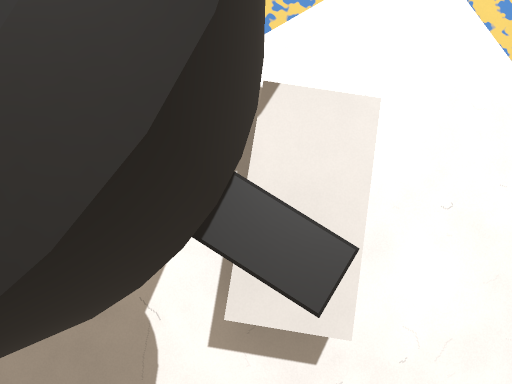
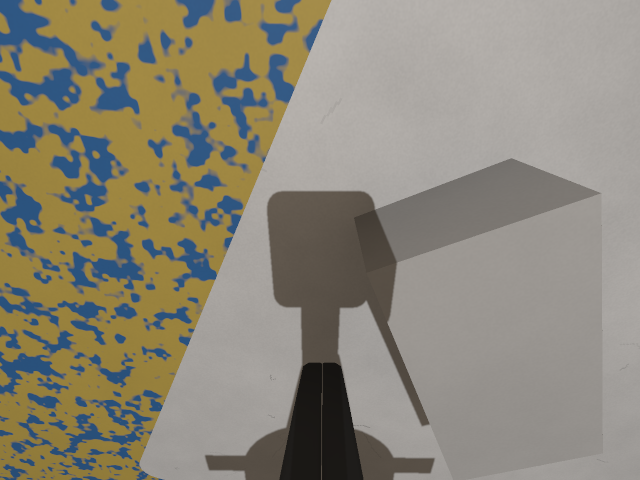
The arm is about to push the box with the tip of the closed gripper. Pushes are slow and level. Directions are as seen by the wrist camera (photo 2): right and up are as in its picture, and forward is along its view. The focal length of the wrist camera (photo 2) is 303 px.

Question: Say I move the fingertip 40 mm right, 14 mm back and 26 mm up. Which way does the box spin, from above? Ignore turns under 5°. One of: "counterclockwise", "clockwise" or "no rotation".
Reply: clockwise

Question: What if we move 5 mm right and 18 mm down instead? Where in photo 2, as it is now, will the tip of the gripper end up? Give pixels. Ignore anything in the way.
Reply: (334, 413)

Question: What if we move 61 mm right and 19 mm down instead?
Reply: (482, 417)

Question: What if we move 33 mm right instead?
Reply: (409, 367)

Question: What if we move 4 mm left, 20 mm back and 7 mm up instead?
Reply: (310, 371)
